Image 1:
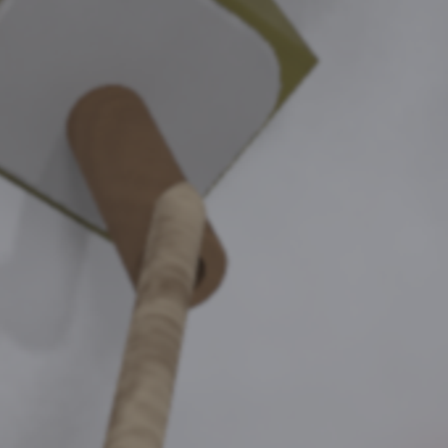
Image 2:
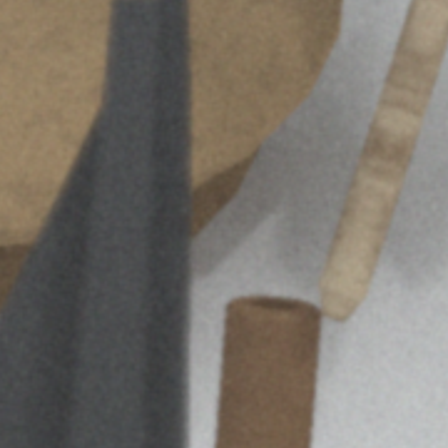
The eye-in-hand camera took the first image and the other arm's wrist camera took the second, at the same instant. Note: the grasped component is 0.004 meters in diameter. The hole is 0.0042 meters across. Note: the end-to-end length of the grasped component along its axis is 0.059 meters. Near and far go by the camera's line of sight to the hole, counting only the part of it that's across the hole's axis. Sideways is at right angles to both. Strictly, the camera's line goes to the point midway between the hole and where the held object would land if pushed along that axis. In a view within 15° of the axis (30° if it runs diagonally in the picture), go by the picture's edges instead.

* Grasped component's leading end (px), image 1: (184,192)
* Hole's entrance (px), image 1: (181,274)
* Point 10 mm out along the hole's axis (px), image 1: (214,340)
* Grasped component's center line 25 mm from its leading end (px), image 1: (142,402)
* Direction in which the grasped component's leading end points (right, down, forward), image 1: [0.20, -0.74, 0.65]
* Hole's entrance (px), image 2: (274,304)
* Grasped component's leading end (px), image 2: (333,318)
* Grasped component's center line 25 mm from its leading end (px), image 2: (426,32)
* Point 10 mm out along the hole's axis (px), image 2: (284,186)
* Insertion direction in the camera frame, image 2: [-0.08, 0.99, 0.08]
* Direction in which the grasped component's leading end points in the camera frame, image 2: [-0.32, 0.92, -0.22]
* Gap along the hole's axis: 0 mm
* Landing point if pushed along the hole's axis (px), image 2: (332,324)
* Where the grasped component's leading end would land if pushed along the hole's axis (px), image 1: (182,189)
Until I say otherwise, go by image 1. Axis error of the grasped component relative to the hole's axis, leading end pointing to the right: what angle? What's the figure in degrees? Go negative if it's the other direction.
22
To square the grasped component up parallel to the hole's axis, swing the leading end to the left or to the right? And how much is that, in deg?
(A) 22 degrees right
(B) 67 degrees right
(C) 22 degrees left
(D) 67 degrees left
C
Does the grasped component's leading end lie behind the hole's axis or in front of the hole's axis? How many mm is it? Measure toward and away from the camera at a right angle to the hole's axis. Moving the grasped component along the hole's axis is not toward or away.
In front, 7 mm
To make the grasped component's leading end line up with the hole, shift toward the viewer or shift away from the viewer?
Away
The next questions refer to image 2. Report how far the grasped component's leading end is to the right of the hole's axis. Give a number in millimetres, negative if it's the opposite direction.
5
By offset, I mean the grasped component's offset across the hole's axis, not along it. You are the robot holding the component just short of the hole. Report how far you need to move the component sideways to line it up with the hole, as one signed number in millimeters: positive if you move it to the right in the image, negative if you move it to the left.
-5 mm
